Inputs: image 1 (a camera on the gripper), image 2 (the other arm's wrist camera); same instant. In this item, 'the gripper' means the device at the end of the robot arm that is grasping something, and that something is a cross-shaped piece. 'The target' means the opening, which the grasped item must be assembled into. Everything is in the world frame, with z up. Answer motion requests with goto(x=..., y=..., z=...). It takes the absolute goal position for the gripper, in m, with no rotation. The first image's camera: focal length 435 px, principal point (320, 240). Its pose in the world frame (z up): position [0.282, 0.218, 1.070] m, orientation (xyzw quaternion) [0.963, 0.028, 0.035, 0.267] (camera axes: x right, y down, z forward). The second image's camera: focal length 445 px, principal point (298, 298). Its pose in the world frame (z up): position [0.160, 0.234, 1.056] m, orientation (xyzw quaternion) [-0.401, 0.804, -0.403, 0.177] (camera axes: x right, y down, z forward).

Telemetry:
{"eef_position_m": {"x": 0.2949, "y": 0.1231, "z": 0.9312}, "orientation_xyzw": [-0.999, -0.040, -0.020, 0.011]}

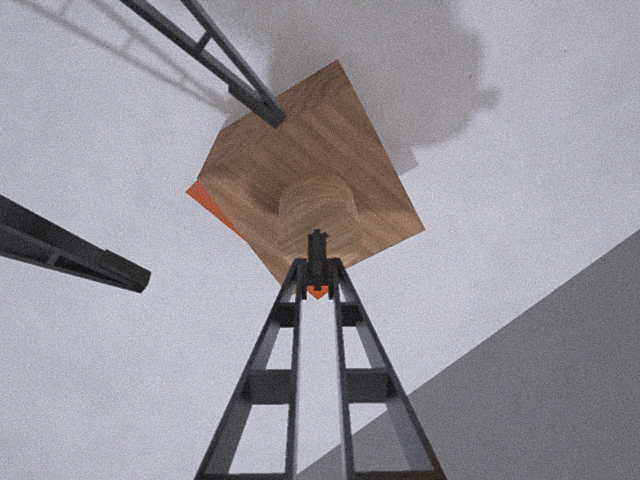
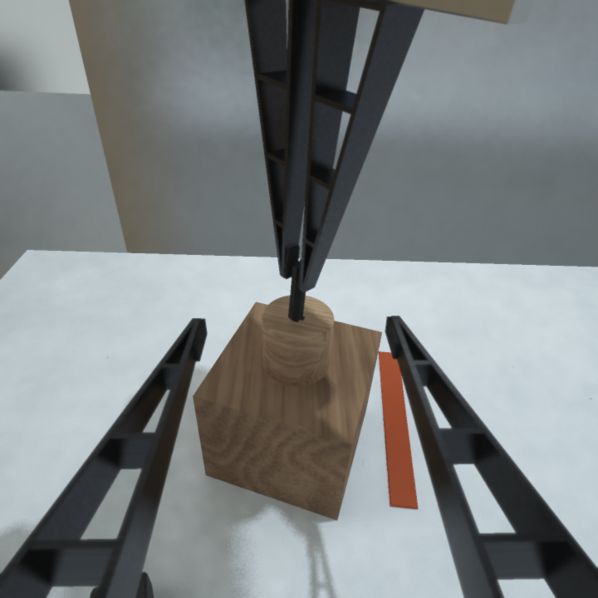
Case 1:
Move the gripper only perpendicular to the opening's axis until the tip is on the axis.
goto(x=0.2965, y=0.1207, z=0.9312)

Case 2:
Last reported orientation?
[-0.999, -0.040, -0.020, 0.011]
